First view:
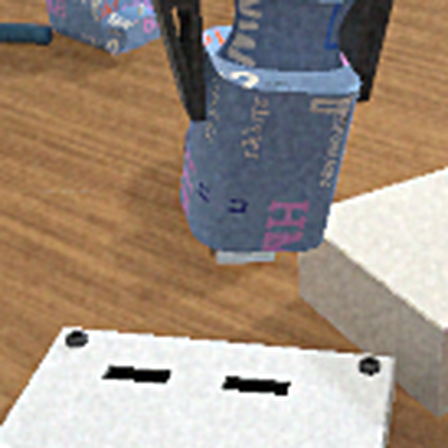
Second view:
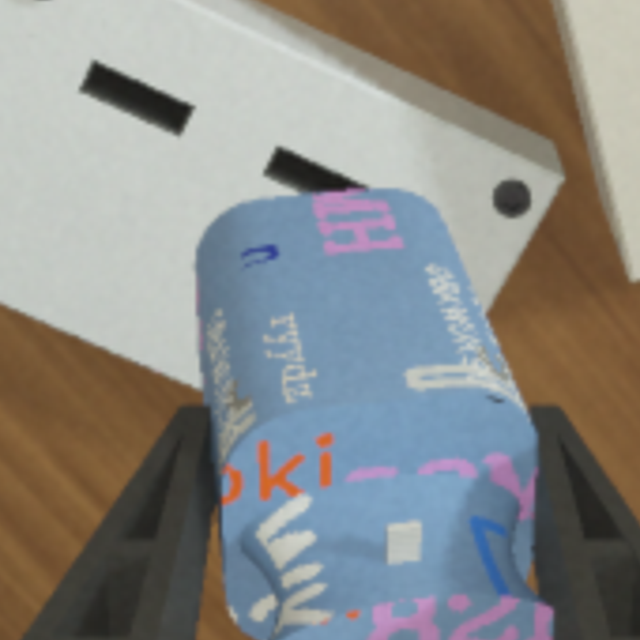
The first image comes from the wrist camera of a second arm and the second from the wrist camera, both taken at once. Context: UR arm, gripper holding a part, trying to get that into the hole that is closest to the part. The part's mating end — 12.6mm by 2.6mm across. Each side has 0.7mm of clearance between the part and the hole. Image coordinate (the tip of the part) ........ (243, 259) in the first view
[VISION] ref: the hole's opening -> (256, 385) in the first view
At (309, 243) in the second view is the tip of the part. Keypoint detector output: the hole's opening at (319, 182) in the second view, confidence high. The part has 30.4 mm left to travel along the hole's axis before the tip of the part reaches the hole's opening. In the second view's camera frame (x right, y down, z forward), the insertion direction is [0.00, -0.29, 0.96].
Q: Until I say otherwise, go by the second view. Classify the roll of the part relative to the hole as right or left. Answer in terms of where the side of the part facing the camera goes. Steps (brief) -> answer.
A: Across its tip, its midline runs from (258, 248) to (360, 239)
Matched to the hole, that would run from (263, 227) to (354, 259)
So it's rolled about 27° left
So: Left
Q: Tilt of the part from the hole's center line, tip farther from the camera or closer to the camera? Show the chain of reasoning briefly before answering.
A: If it were straight, the part would be seen about 26° from end-on
It's seen about 32° from end-on
Its back end leans 32 - 26 = 6° farther from the camera, so its tip points closer to the camera
So: Closer
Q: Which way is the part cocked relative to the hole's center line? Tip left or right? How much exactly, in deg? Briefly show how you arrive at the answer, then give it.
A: Tip at (309, 243)
50 mm back along its center line: (389, 551)
If it were straight, that would be at (285, 509)
The difference has a component of 107.6 px right
At about 11.86 px/mm, that's 107.6 / 11.86 = 9.1 mm
Its back end leans asin(9.1 / 50) = 10° that way, so its tip points left
So: 10° left
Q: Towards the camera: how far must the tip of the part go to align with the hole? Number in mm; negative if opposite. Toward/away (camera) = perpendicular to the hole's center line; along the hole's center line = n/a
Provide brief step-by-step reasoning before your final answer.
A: The second view: tip at (309, 243), hole at (319, 182)
The first view: tip at (243, 259), hole at (256, 385)
Let g be the gap along the axis, d the offset away from the second view's camera, and s the offset to the right in the second view
s ≈ -0.6 mm
In the second view it looks 7.1 mm out along the axis: 0.4 g + 0.92 d = 7.1
In the first view it looks 27.0 mm out along the axis: 0.78 g - 0.63 d + 0.08 s = 27.0
Solving: g = 30.3 mm, d = -5.4 mm
So: -5.4
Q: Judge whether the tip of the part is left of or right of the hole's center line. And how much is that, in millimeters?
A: 0.6 mm left
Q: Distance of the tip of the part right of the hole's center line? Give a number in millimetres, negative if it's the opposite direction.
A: -0.6
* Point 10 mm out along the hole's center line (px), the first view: (254, 350)
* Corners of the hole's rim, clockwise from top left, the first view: (227, 377), (288, 383), (284, 394), (223, 388)
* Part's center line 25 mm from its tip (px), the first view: (262, 158)
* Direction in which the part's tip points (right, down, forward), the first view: [-0.23, 0.80, 0.56]
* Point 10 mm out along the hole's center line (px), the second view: (316, 213)
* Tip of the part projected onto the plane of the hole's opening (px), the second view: (318, 145)
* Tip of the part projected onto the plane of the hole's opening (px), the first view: (249, 371)
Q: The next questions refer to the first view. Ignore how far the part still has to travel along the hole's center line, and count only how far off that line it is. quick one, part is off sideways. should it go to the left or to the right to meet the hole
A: to the right
